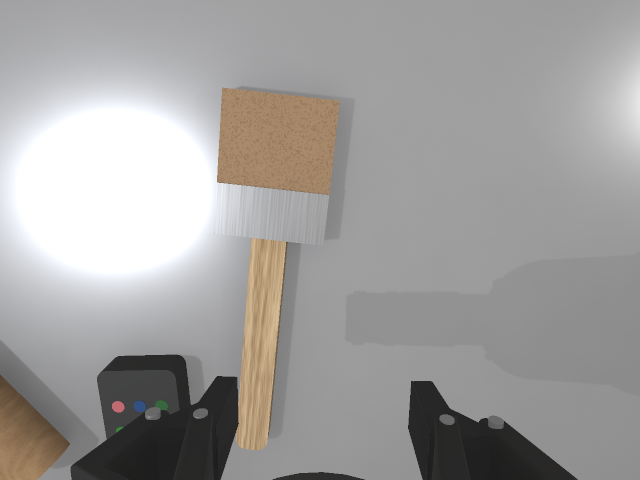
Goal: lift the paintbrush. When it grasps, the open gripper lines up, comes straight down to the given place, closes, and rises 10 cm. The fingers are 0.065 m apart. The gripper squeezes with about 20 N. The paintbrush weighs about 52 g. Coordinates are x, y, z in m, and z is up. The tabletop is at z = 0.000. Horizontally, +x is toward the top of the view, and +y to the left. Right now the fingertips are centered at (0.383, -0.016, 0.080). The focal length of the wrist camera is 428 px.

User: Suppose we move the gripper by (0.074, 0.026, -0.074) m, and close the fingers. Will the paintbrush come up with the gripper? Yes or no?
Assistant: Yes

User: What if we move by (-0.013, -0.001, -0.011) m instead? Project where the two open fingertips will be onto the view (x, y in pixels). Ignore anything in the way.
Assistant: (246, 413) and (404, 417)
